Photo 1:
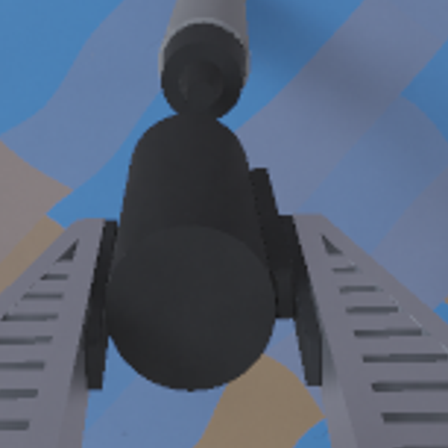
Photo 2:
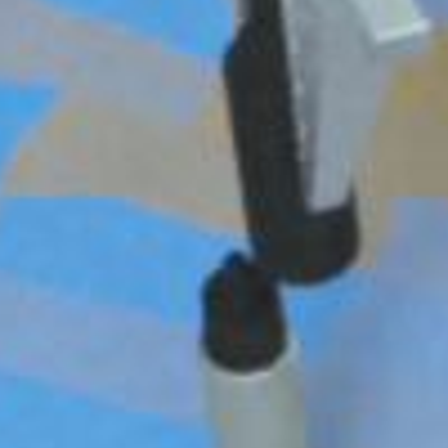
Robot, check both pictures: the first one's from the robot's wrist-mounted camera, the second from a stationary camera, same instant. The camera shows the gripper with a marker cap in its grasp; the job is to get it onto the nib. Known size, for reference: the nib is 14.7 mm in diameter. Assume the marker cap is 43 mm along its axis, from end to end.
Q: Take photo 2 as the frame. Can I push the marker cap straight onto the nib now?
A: No. Swing the marker cap's rear end 2° toward the camera, pivoting on its leading end. Shift the marker cap 11.7 mm left and 1.1 mm toward the camera. Then guide it straight on.
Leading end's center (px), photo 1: [189, 171]
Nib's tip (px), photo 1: [200, 96]
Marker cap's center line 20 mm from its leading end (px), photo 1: [189, 222]
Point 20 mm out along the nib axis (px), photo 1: [195, 137]
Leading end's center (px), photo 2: [305, 245]
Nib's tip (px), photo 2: [235, 261]
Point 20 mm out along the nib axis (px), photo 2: [225, 181]
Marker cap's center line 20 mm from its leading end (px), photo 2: [293, 161]
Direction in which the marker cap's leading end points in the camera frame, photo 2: [0.10, 0.76, 0.64]
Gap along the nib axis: 0.6 mm
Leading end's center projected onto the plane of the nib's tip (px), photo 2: [306, 247]
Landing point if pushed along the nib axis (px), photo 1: [189, 170]
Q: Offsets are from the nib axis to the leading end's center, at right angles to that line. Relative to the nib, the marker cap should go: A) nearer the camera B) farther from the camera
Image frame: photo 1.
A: A
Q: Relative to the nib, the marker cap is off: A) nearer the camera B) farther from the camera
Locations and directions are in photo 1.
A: B
